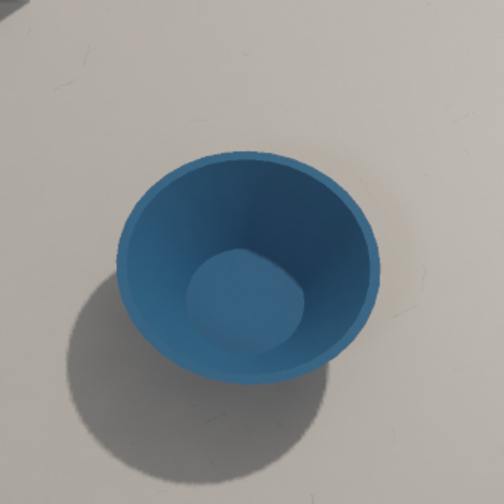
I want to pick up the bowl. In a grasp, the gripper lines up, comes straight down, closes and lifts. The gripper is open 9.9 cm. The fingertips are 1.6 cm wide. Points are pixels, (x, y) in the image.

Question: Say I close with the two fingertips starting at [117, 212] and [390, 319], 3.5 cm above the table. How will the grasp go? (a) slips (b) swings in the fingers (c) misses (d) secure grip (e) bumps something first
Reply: c
